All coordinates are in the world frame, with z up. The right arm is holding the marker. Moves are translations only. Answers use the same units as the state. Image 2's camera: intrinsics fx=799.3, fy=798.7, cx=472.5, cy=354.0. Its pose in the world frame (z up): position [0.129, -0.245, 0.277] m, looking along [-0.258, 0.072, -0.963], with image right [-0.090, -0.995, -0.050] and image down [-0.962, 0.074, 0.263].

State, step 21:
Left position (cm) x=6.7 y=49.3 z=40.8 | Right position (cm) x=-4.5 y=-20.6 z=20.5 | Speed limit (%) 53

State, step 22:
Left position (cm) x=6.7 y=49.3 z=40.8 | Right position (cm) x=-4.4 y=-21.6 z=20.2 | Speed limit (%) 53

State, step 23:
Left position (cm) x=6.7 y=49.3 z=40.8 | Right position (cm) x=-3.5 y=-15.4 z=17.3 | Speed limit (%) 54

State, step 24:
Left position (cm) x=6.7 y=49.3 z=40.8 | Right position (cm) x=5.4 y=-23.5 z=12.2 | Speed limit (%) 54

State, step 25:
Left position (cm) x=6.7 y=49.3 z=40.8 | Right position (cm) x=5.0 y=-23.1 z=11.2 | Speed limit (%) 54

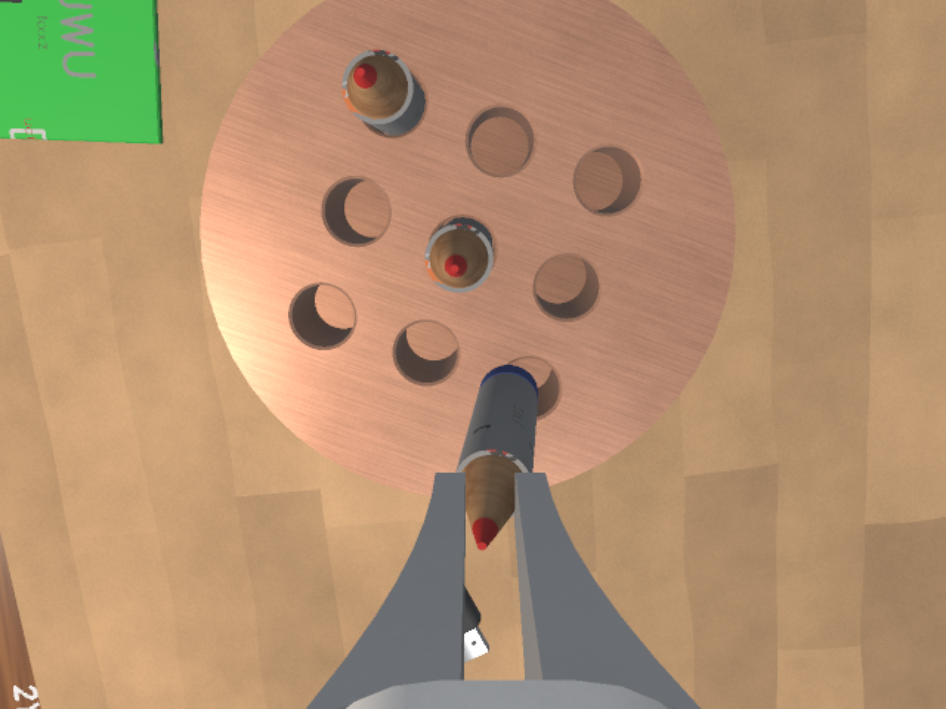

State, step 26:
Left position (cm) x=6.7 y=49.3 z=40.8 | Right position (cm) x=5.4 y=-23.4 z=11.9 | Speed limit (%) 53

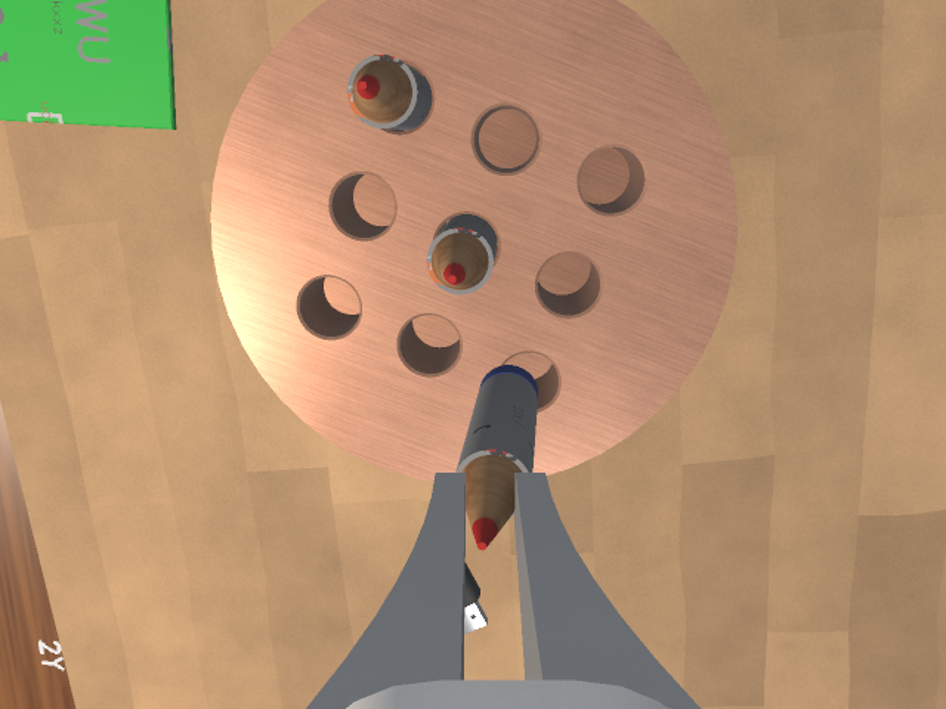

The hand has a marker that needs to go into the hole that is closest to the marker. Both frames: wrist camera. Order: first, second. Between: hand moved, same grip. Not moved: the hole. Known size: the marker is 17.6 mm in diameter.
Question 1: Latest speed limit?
53%
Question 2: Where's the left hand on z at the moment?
40.8
